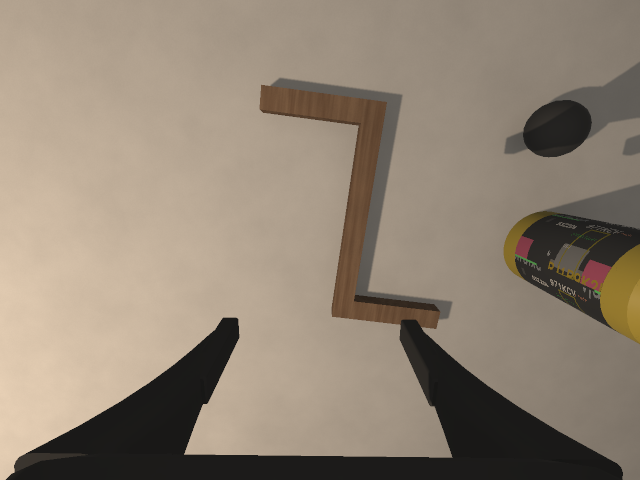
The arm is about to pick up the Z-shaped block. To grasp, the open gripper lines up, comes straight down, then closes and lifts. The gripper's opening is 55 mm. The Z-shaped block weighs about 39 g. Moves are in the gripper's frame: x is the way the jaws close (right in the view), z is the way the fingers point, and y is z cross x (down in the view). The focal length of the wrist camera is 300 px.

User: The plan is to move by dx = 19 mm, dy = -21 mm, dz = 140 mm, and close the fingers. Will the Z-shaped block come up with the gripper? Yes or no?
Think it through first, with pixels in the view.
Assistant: Open fingertips: (309, 209) and (380, 210)
Their height above the table: 4 mm
Way in: clear.
The fingers overlap it by 10 mm from their tips.
Width at the pads: 15 mm
Once gripped, the pads press on it about 5° from head-on.
Weight: about 39 g
Center of mass: (356, 217), 5 mm horizontally from the middle of where it's gripped
The pads can hold that.
Answer: Yes
